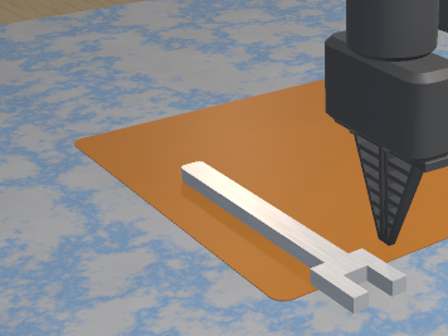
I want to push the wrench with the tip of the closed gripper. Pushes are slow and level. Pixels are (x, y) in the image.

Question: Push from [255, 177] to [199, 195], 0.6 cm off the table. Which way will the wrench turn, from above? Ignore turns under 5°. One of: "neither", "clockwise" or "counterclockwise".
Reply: counterclockwise

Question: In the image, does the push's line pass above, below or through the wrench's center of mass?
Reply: Above it

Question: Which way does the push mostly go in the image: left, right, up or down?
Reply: left
